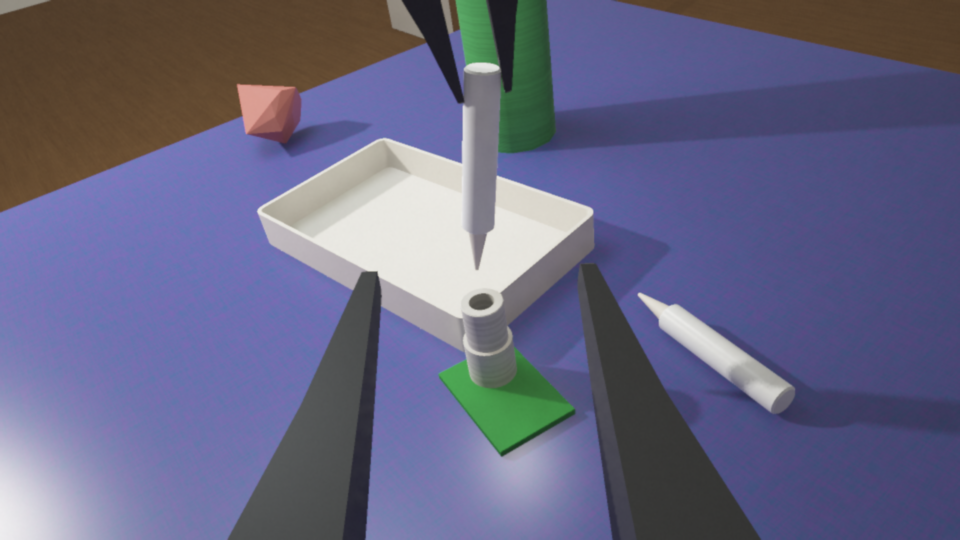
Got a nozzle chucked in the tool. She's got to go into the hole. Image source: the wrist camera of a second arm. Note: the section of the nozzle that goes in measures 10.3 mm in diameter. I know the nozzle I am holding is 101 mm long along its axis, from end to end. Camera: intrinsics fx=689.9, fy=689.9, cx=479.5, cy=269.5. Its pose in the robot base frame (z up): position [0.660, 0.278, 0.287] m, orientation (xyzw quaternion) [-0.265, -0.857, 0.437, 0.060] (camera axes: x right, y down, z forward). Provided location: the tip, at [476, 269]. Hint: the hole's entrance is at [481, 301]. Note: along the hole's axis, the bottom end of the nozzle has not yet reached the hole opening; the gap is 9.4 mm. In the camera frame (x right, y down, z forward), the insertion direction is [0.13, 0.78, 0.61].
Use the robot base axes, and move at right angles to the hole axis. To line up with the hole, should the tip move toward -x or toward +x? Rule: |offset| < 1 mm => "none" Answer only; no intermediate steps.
+x

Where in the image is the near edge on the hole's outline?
[482, 310]

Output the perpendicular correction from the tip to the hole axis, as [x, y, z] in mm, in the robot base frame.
[6.2, 12.7, 0.0]

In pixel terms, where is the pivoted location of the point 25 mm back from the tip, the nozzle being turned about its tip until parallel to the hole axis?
[470, 228]

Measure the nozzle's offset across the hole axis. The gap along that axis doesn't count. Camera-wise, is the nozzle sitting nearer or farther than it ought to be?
farther

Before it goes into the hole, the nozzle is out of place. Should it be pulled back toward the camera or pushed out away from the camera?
Pulled back

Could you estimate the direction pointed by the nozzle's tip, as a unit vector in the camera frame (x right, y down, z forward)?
[-0.03, 0.85, 0.53]

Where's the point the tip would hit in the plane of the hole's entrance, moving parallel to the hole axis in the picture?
[479, 283]

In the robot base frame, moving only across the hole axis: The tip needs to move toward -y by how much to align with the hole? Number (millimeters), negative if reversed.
-12.7

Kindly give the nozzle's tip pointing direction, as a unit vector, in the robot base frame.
[0.19, 0.01, -0.98]

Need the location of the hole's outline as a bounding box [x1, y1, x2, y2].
[468, 293, 494, 310]

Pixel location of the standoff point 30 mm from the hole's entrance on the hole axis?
[473, 253]

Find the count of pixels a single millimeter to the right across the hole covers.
2.0

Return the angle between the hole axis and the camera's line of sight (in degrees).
50°

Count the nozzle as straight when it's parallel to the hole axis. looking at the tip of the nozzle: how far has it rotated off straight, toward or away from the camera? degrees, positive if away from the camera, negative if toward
-5°
